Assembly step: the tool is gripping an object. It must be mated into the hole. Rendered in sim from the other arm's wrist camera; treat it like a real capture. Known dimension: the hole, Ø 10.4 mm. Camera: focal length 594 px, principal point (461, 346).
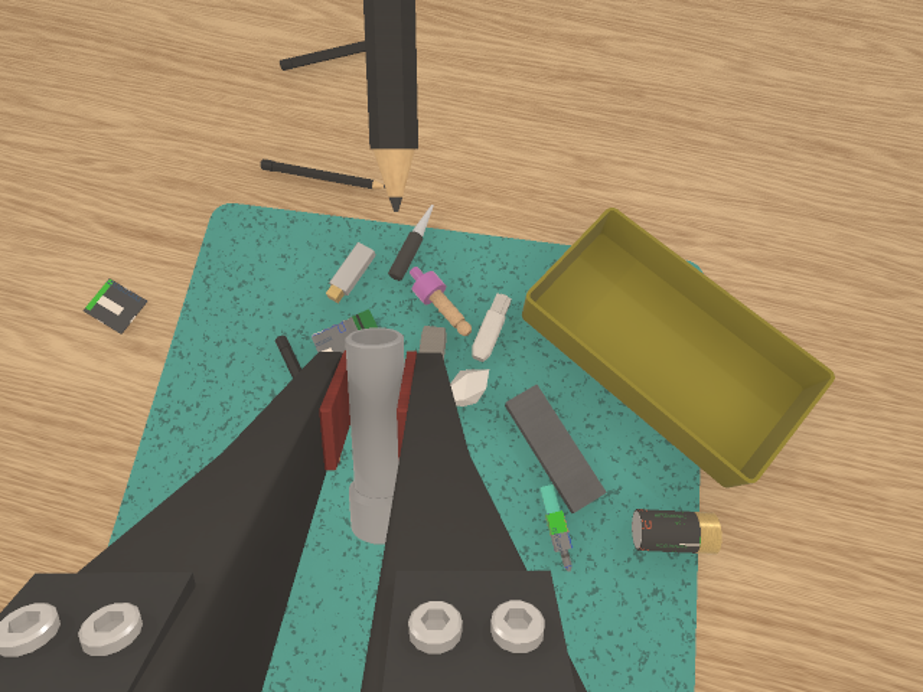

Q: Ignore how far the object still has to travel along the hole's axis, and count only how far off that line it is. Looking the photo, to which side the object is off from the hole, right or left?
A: Right

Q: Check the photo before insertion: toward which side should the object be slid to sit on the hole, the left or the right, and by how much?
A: The left, 5.3 mm

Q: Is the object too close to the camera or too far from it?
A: Too close

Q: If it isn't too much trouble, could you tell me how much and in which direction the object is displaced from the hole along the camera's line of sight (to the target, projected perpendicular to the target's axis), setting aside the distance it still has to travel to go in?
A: 13.1 mm toward the camera

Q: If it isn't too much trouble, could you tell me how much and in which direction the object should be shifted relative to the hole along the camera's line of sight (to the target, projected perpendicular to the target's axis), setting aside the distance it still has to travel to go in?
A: 13.1 mm away from the camera
